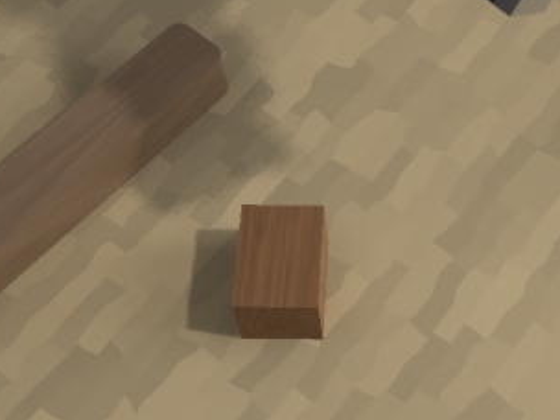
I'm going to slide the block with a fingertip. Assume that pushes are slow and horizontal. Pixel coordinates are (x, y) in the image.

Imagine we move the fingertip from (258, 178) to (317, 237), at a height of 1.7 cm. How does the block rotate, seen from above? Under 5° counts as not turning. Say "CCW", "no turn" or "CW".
CW
